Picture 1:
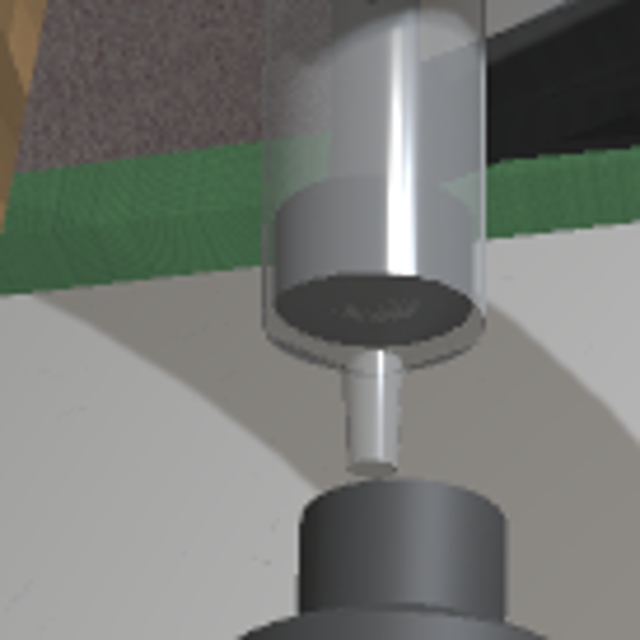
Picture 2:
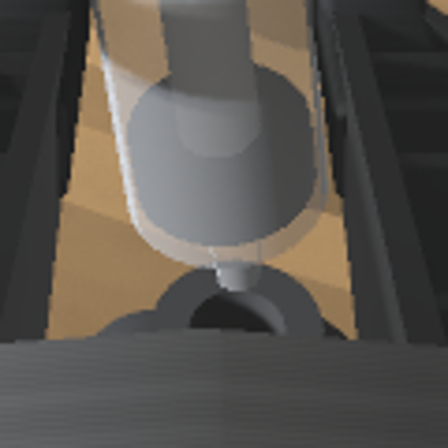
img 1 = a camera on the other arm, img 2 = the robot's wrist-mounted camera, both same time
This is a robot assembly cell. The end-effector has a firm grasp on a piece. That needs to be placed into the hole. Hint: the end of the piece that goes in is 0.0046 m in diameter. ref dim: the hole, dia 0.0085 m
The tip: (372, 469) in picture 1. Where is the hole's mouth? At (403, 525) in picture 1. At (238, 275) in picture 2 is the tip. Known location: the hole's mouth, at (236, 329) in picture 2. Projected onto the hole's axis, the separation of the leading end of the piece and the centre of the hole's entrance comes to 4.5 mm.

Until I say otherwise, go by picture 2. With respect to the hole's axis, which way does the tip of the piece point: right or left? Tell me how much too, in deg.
6° right
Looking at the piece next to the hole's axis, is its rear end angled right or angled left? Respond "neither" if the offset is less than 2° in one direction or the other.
Left
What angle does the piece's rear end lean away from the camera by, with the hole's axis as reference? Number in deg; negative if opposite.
1
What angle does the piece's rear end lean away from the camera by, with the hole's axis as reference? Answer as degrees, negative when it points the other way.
1
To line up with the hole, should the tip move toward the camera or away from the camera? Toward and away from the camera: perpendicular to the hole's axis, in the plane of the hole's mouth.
Toward
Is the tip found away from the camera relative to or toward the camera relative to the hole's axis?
Away
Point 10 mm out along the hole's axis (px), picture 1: (407, 401)
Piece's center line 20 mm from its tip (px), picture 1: (374, 213)
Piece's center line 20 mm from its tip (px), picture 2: (217, 117)
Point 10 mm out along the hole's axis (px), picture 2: (238, 257)
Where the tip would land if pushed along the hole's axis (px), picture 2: (238, 306)
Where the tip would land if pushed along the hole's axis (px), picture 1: (370, 525)
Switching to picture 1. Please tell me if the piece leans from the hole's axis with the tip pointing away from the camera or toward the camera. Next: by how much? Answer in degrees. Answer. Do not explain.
5° away
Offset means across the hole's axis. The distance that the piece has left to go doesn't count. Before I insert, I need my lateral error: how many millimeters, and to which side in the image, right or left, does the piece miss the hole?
2.4 mm, left
